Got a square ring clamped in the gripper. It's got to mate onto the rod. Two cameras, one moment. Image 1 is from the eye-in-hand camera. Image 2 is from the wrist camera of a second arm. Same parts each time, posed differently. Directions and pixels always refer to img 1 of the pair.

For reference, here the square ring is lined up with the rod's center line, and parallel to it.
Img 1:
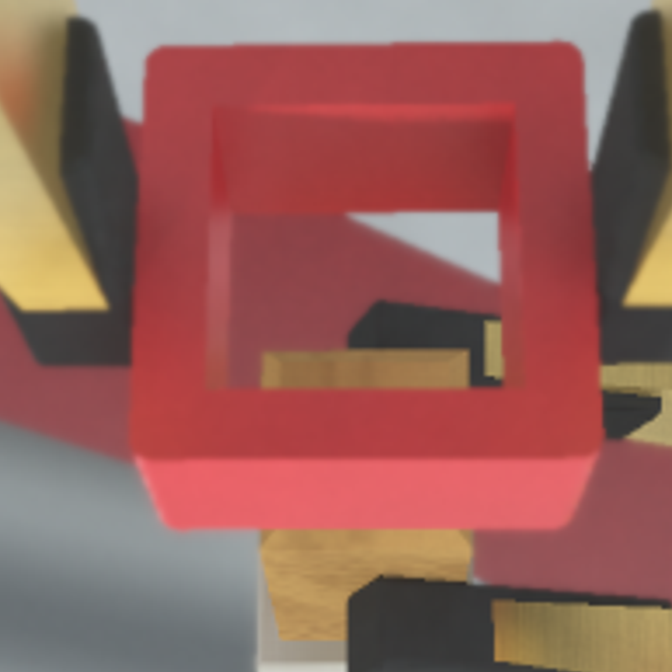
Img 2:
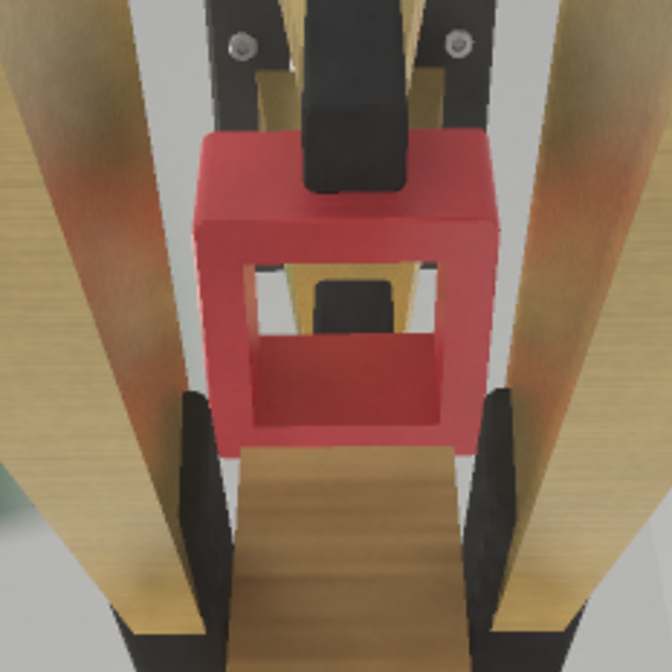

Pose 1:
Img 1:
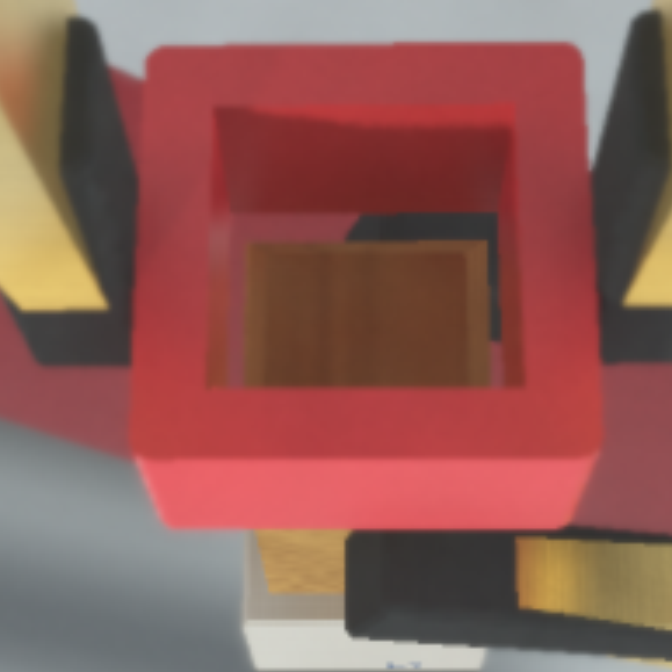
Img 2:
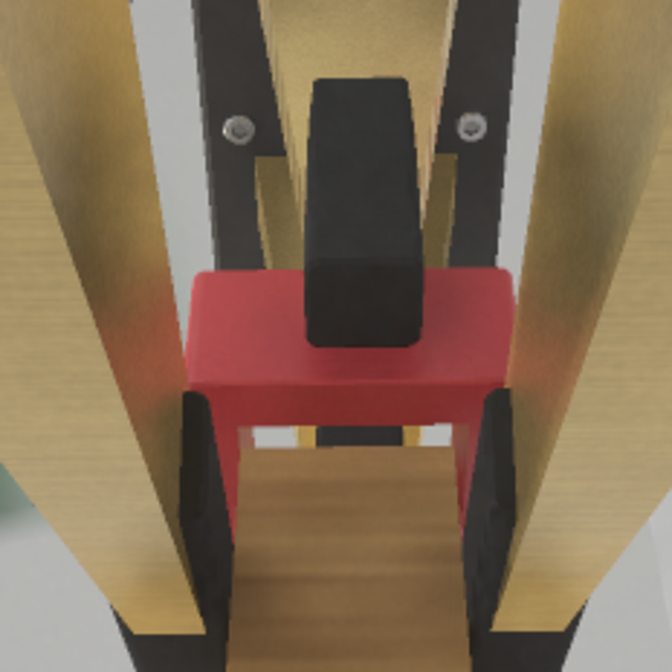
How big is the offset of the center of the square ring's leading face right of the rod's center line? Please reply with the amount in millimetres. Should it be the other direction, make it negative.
-0.2

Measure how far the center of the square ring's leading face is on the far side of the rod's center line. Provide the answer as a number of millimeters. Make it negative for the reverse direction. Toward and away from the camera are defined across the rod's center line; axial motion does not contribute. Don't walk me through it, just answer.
0.6

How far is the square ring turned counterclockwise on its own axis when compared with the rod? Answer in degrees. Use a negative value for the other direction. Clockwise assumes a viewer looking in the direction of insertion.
0

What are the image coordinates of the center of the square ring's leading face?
[364, 337]

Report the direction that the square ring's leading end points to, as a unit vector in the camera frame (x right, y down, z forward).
[0.03, 0.32, 0.95]
